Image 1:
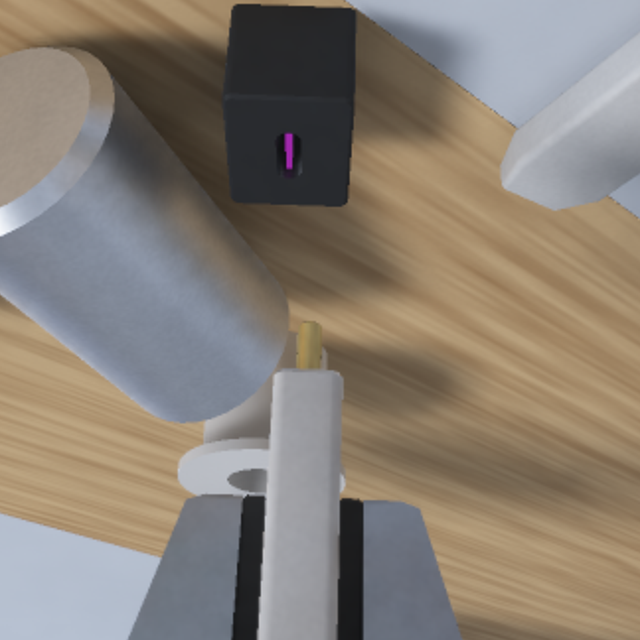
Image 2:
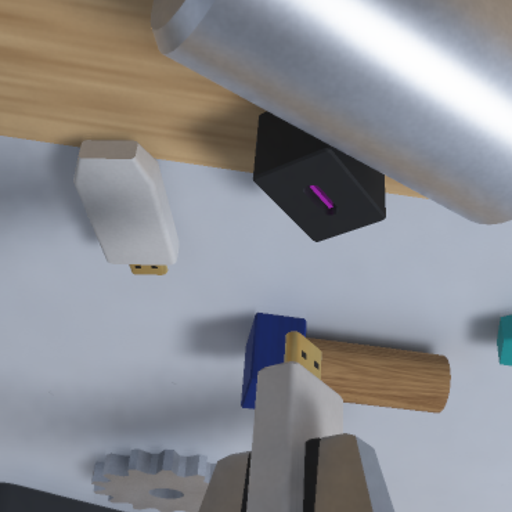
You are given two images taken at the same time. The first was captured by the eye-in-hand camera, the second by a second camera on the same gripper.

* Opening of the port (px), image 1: (288, 156)
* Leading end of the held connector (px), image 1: (309, 338)
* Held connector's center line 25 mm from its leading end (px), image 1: (299, 577)
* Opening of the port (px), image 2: (321, 200)
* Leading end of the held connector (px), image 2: (304, 342)
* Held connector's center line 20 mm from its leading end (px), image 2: (298, 469)
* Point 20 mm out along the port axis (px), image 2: (318, 301)
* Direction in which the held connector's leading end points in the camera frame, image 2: [0.04, -0.83, 0.55]
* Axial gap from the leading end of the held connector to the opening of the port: 2.56 cm
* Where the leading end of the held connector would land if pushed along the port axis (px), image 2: (309, 212)
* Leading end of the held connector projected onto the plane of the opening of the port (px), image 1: (317, 148)

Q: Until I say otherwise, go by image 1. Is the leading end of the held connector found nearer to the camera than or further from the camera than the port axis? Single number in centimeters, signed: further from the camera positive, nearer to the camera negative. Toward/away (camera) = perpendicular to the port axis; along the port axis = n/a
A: -0.17

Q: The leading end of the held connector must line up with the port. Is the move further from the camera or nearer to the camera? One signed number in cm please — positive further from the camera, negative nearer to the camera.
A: 0.17

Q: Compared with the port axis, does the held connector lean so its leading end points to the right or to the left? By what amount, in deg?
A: 0°

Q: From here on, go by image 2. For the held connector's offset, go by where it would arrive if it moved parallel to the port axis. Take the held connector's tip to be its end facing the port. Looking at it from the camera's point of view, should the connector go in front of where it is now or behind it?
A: front
